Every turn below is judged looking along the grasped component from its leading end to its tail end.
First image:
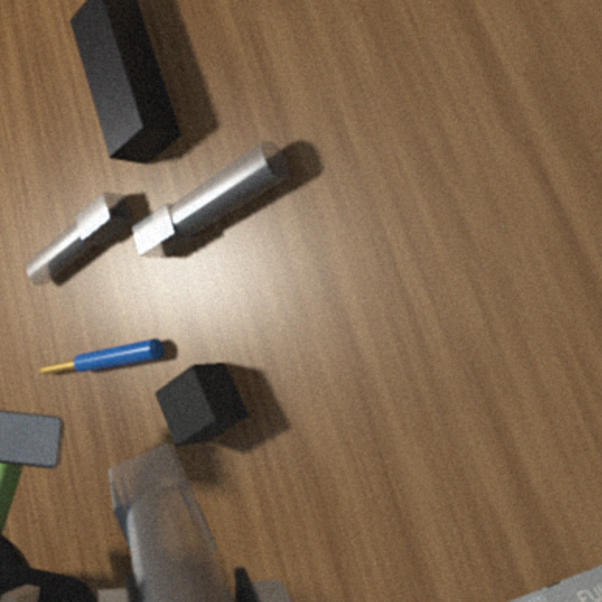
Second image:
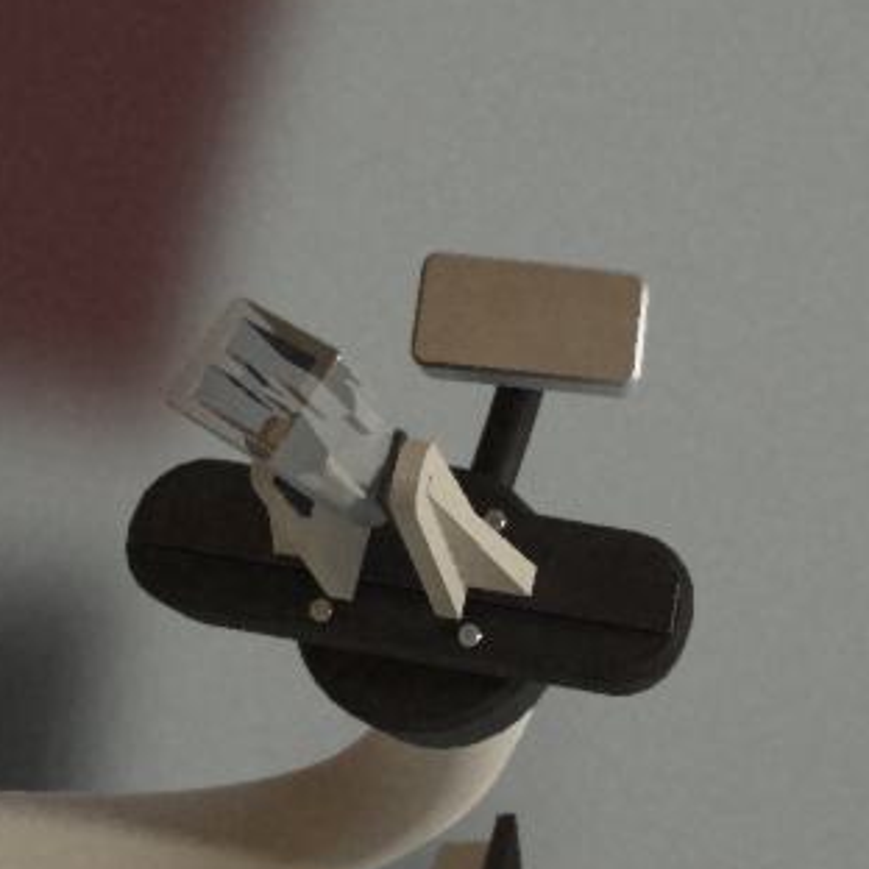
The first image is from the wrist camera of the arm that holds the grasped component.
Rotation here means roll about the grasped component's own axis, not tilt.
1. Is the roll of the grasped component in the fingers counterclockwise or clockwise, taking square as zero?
Clockwise
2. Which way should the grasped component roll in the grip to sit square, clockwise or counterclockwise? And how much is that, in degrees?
Counterclockwise, 19.0°
